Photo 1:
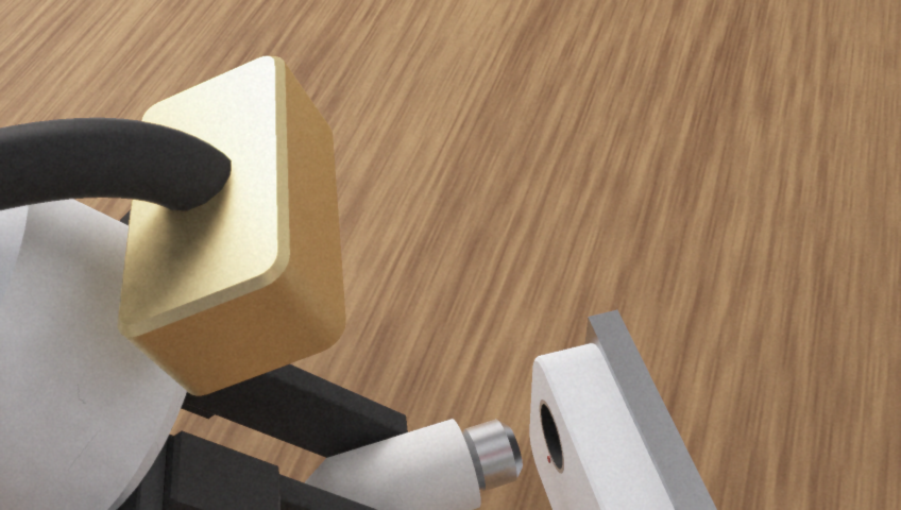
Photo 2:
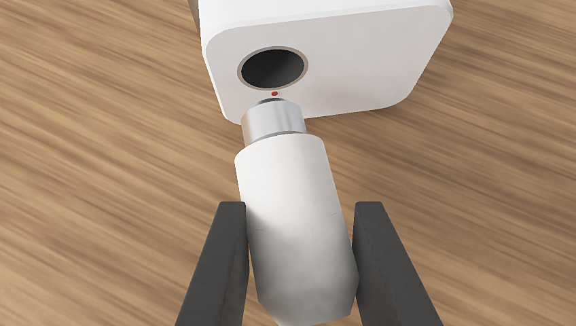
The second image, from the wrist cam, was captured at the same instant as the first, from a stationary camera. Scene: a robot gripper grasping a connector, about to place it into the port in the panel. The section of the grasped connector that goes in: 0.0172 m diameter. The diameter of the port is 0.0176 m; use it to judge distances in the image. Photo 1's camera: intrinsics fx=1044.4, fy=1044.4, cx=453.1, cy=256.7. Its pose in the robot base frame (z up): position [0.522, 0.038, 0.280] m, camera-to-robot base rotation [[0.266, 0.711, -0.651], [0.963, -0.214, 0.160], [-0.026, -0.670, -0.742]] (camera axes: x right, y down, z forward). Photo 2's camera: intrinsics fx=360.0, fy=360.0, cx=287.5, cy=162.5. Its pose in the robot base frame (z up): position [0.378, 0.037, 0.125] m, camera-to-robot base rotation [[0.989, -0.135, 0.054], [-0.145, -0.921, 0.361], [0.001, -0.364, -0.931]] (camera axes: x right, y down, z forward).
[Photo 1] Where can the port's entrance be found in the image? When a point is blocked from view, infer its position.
x=551, y=436

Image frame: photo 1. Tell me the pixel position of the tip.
x=514, y=447

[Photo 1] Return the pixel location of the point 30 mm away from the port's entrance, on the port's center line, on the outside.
x=442, y=464

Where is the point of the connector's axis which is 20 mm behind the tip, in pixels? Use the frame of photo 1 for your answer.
x=443, y=469

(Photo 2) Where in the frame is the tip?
x=269, y=109

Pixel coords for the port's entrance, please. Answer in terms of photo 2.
x=272, y=70

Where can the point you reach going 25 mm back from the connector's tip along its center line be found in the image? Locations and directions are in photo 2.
x=288, y=193

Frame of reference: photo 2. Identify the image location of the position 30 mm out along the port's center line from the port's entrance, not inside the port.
x=288, y=170

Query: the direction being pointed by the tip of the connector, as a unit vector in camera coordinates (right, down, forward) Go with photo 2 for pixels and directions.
[-0.21, -0.91, 0.35]

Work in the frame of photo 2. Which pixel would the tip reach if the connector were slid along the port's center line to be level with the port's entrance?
x=265, y=81

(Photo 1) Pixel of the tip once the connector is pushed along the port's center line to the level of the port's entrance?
x=548, y=438

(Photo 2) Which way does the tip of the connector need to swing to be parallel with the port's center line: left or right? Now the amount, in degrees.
3.6° right

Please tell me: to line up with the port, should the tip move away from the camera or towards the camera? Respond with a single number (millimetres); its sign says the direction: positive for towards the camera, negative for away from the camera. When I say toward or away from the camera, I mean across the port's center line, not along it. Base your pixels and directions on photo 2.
+5

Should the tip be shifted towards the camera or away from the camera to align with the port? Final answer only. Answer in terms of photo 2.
towards

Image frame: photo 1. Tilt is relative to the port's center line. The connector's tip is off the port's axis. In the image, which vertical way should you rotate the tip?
Down
